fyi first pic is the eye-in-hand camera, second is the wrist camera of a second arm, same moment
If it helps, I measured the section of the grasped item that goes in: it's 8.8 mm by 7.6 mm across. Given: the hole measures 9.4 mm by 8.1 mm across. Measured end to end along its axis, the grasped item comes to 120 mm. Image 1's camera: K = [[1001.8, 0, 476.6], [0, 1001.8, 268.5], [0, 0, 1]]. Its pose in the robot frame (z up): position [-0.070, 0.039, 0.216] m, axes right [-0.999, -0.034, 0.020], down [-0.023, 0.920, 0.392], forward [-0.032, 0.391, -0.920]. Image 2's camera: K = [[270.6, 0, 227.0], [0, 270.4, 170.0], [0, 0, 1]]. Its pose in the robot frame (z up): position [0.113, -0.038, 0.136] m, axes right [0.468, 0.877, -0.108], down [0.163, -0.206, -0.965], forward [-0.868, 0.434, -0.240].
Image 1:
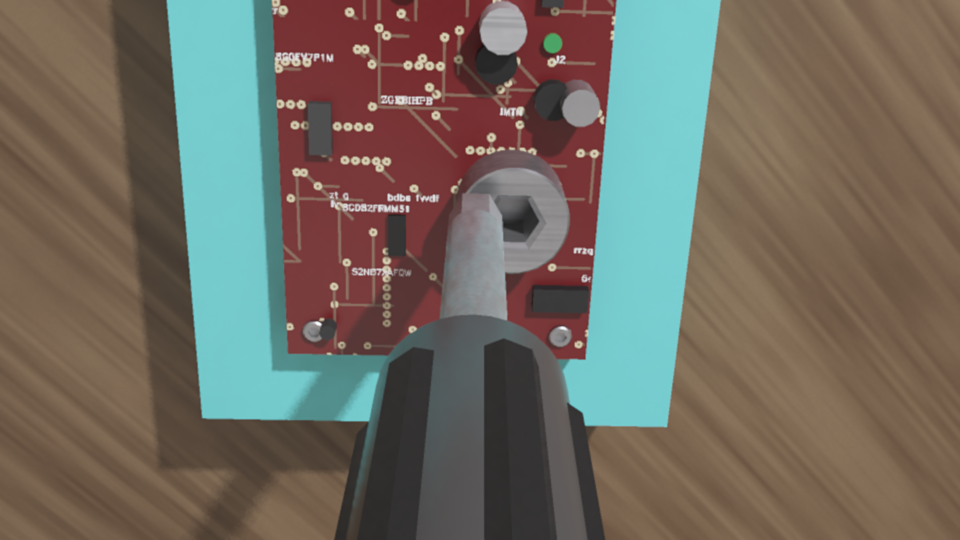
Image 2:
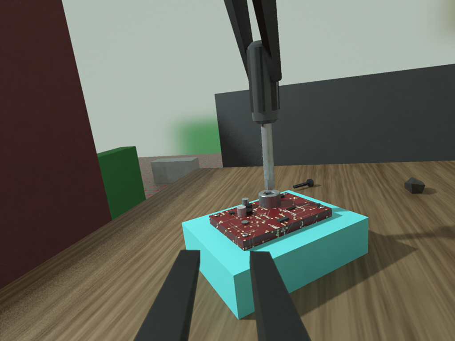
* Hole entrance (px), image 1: [513, 222]
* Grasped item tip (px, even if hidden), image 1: [475, 214]
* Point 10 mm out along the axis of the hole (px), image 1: [516, 243]
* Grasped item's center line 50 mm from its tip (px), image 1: [472, 354]
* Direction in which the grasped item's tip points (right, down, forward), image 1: [0.01, -0.39, 0.92]
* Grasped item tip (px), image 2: [270, 189]
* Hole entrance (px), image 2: [269, 192]
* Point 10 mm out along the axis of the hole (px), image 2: [268, 182]
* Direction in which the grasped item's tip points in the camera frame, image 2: [0.10, 0.96, 0.26]
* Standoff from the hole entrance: 0.62 cm
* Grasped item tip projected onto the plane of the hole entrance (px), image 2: [270, 195]
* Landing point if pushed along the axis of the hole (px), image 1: [474, 202]
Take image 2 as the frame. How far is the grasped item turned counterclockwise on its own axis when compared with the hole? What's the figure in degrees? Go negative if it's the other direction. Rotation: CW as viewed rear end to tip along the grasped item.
1
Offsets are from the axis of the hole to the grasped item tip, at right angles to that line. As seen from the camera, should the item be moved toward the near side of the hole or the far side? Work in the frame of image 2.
far
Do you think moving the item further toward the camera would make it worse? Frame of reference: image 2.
Yes
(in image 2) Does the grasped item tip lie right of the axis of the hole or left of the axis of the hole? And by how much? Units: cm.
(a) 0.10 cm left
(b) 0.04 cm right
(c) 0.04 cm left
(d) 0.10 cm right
d
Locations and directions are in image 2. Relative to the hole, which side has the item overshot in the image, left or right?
Right
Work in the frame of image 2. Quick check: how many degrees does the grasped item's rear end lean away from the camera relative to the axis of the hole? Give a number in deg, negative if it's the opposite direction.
-1
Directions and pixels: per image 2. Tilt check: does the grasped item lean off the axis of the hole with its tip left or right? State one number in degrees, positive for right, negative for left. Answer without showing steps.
-1
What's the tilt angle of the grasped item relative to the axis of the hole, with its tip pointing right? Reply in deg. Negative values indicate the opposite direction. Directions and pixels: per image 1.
1
